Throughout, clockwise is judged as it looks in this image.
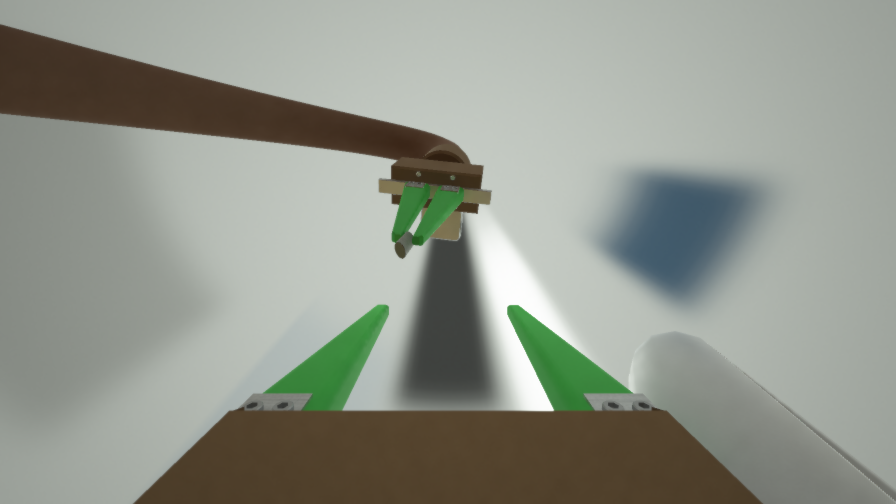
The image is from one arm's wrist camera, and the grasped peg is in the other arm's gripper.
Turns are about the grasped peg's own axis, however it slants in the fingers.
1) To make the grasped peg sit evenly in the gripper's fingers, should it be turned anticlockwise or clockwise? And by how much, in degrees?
Clockwise, 24.3°
